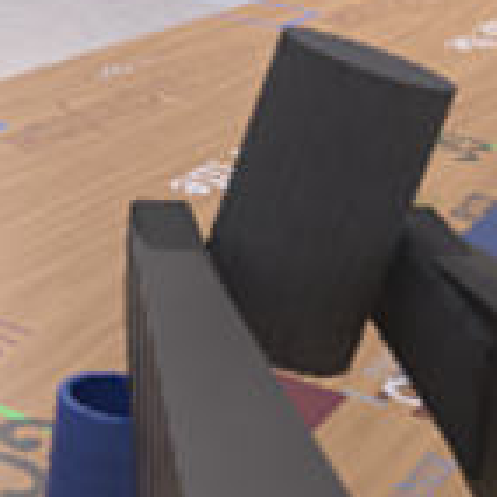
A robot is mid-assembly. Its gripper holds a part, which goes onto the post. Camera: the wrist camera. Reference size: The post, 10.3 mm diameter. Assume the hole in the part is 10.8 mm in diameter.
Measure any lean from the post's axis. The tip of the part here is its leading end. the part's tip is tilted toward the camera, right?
yes

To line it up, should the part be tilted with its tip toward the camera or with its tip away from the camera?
Tilt it 3° with its tip away from the camera.

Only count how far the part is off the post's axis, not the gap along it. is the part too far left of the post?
no

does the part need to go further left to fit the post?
yes

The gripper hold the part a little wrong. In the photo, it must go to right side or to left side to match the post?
Left side

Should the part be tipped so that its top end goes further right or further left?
left

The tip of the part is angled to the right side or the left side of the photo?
It is angled to the left side.

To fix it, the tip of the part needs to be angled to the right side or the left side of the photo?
It needs to be angled to the right side.

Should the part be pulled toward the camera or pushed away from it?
pulled

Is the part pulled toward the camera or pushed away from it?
pushed

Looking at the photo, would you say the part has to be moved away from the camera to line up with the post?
No
